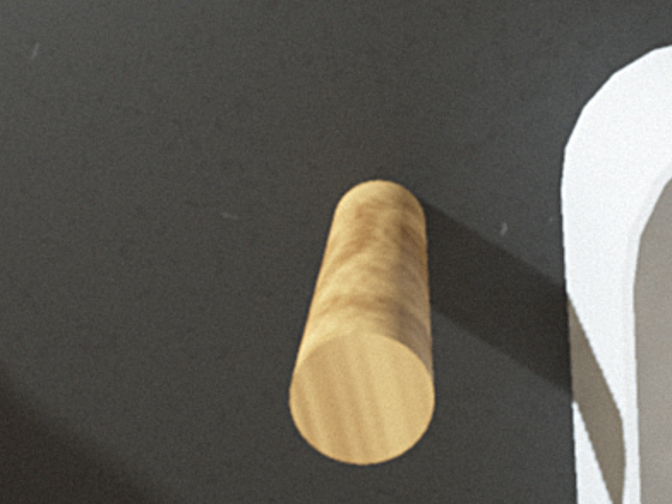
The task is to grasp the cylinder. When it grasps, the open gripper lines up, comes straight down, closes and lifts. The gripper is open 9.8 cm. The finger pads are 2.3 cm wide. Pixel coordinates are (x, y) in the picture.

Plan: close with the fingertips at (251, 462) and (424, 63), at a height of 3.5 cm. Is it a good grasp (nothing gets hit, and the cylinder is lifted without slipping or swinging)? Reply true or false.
true
